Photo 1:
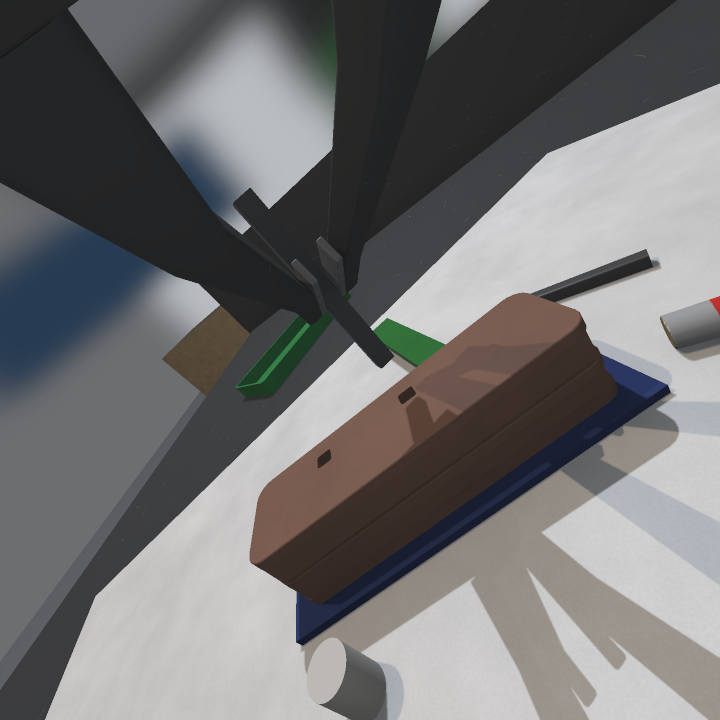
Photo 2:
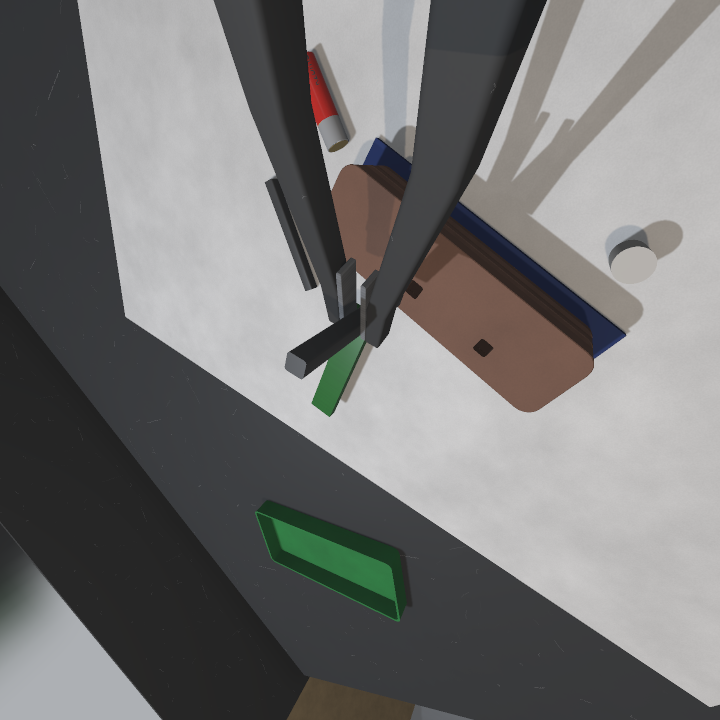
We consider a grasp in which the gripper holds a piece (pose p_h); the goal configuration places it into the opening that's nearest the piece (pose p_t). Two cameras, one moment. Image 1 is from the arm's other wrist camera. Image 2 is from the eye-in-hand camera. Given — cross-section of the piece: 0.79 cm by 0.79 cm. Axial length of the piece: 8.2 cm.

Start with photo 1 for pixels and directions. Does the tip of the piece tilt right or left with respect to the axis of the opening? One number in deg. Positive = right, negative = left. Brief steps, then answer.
Tip at (384, 360)
50 mm back along its center line: (305, 269)
If it were straight, that would be at (306, 269)
The difference has a component of 1.5 px left
At about 2.66 px/mm, that's 1.5 / 2.66 = 0.6 mm
Its rear end leans asin(0.6 / 50) = 1° that way, so its tip points right
Final answer: 1

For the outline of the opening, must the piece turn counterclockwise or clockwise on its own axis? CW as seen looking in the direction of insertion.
Clockwise

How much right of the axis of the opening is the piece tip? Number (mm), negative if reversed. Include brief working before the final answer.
Tip at (384, 360), opening at (406, 395)
Gap along the axis ≈ 20.3 mm
Pushed straight in, it lands at (411, 391)
Its miss has a component of 6.0 px right
Scale that way ≈ 2.21 px/mm
Offset = 6.0 / 2.21 = 2.7 mm
Final answer: 2.7
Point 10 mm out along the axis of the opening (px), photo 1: (393, 380)
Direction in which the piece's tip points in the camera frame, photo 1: [0.62, 0.68, 0.38]
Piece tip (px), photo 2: (394, 296)
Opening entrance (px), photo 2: (413, 289)
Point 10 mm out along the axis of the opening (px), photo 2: (406, 294)
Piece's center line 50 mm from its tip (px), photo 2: (344, 331)
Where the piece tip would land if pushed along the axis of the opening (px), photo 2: (409, 287)
